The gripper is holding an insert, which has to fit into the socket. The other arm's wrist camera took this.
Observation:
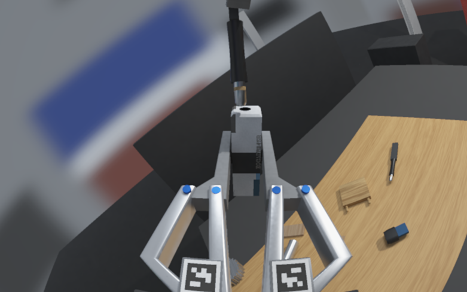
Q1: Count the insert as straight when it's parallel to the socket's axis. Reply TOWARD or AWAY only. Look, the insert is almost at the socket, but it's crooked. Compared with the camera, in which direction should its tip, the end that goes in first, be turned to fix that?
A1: AWAY
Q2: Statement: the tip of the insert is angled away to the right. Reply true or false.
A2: true
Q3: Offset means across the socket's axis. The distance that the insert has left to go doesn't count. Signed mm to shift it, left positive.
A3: -2.3 mm
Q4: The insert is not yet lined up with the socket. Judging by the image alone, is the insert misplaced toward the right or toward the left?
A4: Toward the left
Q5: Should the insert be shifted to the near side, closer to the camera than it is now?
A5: No
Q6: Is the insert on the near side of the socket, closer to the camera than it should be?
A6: Yes
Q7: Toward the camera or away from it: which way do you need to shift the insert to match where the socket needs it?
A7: Away
